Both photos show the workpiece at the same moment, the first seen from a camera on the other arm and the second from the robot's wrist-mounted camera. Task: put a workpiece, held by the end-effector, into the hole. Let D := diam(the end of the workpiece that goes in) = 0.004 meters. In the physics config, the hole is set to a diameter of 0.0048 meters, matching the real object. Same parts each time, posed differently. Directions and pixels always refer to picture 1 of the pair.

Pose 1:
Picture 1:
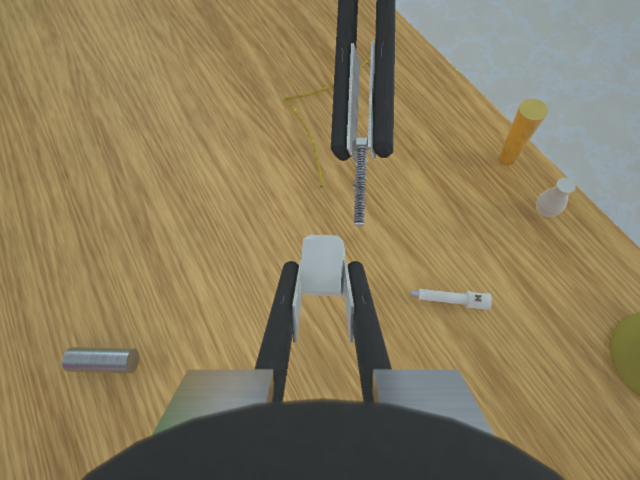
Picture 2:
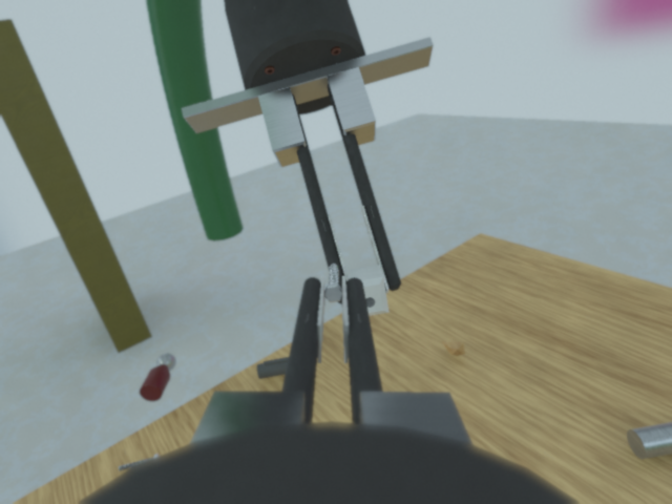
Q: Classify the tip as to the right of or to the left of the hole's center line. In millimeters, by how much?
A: 12 mm right

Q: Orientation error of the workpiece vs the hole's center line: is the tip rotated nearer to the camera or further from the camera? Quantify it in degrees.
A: 0°
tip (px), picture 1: (358, 225)
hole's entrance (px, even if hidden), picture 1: (326, 239)
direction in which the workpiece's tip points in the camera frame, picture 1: [-0.05, 0.97, -0.22]
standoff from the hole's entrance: 1 mm

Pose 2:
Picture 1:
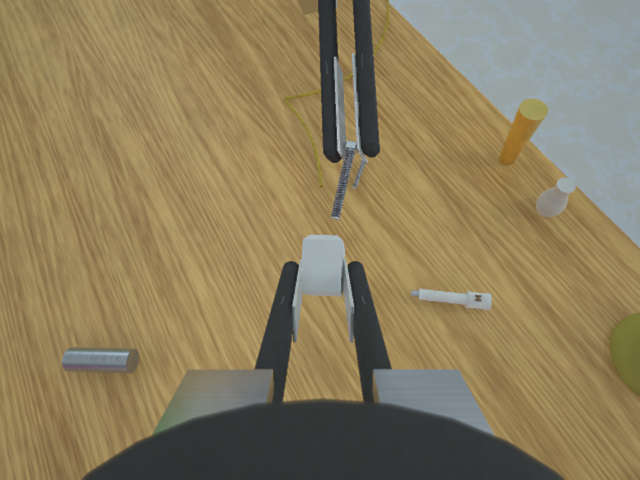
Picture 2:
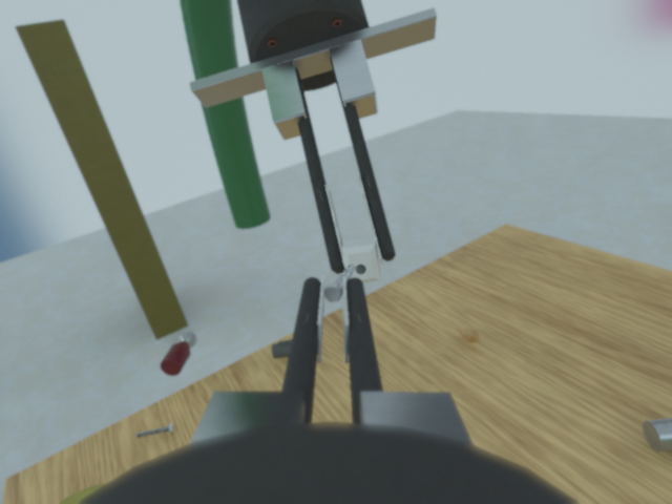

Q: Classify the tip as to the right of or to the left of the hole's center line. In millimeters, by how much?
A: 3 mm right

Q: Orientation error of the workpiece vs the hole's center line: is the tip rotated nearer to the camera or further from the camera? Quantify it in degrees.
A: 2° further
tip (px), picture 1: (334, 218)
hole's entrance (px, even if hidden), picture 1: (326, 239)
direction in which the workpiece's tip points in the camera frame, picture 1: [-0.23, 0.96, -0.18]
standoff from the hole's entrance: 7 mm
